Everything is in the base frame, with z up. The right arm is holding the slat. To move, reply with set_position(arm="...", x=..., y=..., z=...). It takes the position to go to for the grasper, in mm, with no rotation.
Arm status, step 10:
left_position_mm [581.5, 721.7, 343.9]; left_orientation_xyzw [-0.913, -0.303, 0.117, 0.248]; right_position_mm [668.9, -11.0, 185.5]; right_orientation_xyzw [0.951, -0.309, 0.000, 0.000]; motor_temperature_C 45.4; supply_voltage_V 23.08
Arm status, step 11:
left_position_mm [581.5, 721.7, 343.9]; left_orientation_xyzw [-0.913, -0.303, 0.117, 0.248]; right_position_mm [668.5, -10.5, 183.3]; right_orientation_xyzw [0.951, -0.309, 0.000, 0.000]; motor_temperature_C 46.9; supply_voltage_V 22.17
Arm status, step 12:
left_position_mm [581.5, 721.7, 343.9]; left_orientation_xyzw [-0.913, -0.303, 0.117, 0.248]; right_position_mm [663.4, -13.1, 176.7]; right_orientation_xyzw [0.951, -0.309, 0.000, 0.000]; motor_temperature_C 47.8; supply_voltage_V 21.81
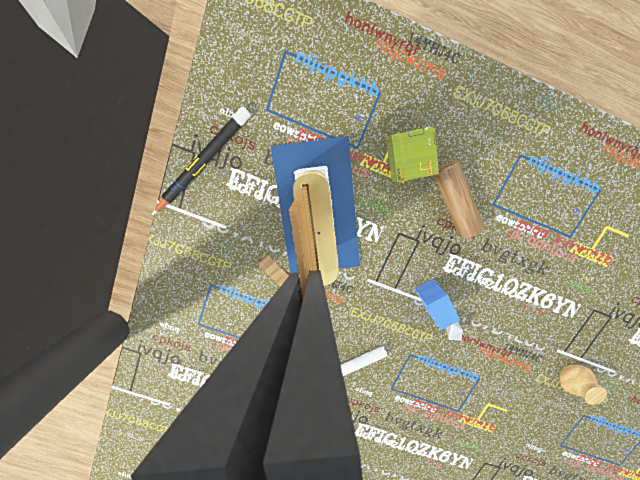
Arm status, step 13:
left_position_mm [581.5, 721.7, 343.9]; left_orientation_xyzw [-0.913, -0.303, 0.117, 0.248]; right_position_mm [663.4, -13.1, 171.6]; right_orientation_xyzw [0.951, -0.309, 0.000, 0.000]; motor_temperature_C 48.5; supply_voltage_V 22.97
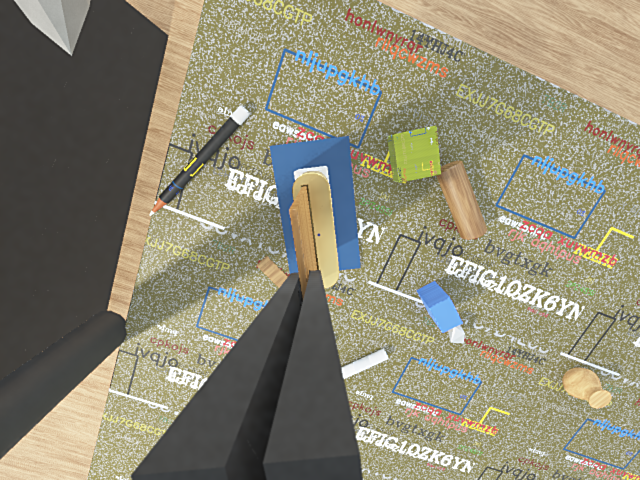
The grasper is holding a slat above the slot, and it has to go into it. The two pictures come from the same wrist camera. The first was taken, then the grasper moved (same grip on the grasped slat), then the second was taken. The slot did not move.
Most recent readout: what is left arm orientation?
[-0.913, -0.303, 0.117, 0.248]
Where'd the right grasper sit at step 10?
[668.9, -11.0, 185.5]
